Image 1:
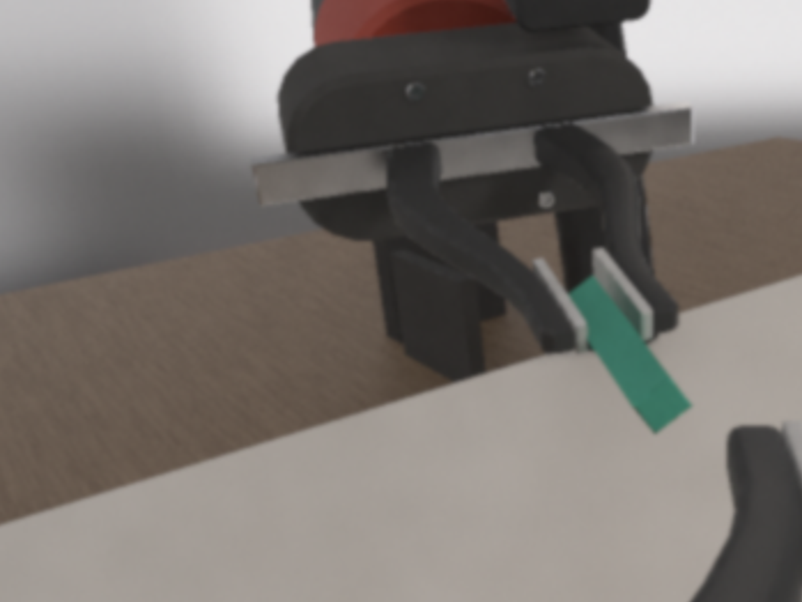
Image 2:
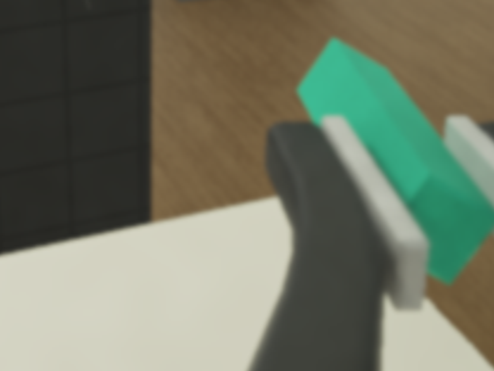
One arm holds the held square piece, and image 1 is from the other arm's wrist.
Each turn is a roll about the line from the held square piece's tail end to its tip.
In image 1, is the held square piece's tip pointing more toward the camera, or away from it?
toward

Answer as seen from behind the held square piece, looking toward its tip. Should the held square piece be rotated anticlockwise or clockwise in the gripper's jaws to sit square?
anticlockwise

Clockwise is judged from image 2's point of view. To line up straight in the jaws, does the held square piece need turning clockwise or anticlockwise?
anticlockwise

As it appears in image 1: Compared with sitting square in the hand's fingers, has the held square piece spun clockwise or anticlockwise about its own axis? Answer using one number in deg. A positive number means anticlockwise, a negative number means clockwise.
31
